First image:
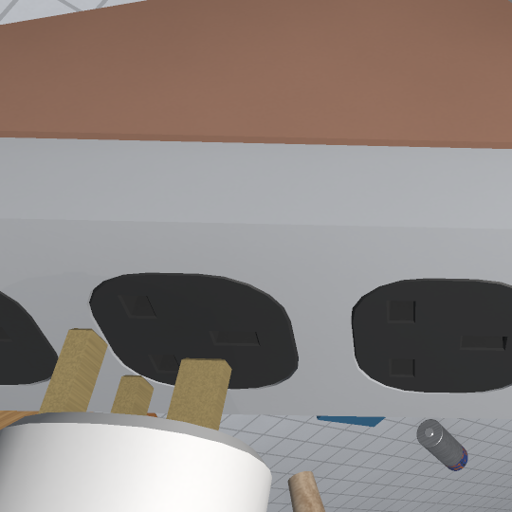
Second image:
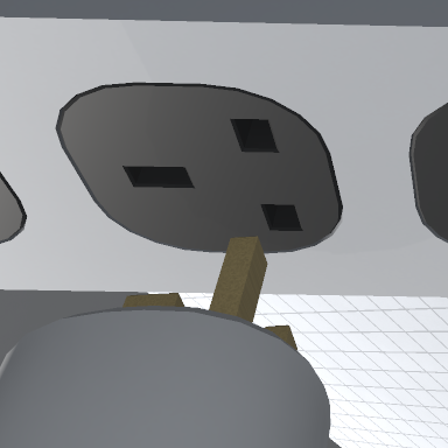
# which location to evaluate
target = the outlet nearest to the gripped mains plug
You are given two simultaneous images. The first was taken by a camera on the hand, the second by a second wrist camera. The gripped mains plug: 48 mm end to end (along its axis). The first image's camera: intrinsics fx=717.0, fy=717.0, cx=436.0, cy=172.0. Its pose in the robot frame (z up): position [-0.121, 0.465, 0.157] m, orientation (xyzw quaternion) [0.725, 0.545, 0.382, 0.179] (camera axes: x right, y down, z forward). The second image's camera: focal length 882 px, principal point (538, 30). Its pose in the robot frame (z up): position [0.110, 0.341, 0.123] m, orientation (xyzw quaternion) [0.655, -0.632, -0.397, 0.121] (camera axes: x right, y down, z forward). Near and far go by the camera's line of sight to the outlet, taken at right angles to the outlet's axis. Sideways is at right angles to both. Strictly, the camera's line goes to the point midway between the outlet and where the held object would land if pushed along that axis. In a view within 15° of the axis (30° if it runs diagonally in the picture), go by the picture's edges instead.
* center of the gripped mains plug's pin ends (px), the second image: (205, 297)
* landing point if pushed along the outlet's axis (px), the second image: (226, 225)
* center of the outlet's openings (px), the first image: (198, 338)
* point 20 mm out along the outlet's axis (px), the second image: (169, 298)
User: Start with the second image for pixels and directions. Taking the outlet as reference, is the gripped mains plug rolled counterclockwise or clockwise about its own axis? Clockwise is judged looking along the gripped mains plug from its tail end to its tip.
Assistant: counterclockwise
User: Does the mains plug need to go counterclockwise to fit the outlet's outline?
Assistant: No
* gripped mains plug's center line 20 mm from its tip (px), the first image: (134, 477)
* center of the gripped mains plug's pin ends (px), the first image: (167, 360)
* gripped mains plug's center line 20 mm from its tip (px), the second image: (167, 419)
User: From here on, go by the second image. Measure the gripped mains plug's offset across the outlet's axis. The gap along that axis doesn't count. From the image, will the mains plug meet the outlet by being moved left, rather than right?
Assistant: Yes
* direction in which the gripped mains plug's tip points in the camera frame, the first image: [0.05, -0.81, 0.58]
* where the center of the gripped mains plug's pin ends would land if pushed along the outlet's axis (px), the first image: (184, 300)
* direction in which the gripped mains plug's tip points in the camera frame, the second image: [-0.04, -0.60, 0.80]
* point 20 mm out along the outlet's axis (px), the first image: (173, 431)
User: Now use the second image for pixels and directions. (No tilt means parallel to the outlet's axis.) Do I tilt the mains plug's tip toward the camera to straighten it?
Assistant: Yes.
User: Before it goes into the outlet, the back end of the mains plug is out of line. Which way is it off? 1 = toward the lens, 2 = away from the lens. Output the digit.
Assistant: 1
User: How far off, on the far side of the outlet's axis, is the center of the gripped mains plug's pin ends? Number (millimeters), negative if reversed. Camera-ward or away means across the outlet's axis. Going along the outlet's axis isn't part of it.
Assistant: 13
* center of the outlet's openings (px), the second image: (208, 178)
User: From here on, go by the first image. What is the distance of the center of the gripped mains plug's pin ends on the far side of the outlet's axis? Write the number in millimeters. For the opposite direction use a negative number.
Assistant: -13
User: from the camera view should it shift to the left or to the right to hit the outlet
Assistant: to the right
